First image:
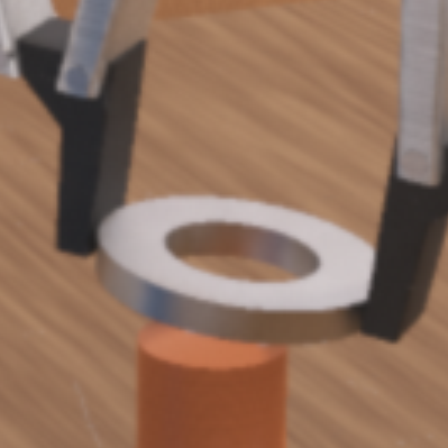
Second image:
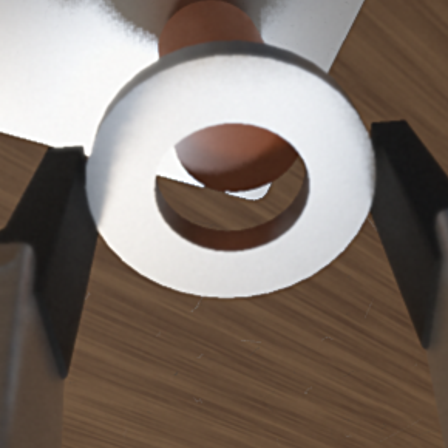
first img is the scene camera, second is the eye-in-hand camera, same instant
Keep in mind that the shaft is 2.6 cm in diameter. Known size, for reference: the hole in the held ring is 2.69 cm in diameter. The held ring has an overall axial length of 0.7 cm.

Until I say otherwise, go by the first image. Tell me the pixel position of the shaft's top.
(212, 339)

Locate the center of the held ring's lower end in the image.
(236, 286)

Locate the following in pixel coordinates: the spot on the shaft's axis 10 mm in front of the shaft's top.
(214, 285)

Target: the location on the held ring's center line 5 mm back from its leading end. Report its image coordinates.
(240, 259)

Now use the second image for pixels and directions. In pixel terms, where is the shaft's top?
(240, 135)

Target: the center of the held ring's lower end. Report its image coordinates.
(230, 171)

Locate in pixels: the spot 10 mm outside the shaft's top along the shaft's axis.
(250, 161)

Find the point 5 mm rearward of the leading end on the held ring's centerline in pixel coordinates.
(232, 186)

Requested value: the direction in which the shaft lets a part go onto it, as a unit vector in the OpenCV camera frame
[-0.18, -0.54, 0.83]

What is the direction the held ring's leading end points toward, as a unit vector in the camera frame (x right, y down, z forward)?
[-0.06, -0.56, 0.82]

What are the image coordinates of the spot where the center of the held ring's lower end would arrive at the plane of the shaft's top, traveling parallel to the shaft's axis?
(222, 145)

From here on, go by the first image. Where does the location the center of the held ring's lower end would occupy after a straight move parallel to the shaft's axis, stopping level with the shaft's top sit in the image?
(235, 339)

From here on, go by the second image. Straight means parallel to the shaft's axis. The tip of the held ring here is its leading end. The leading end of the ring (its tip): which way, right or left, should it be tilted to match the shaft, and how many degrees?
Left, 7°

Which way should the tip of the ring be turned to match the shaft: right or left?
Left

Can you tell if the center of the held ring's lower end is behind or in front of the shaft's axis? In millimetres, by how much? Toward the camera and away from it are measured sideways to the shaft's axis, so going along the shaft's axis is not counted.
behind, 0.7 mm

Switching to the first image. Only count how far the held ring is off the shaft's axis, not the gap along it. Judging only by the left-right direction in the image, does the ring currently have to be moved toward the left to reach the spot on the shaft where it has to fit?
Yes

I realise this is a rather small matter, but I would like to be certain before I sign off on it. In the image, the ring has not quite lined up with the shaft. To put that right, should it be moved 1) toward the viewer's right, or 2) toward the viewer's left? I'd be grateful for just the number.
2
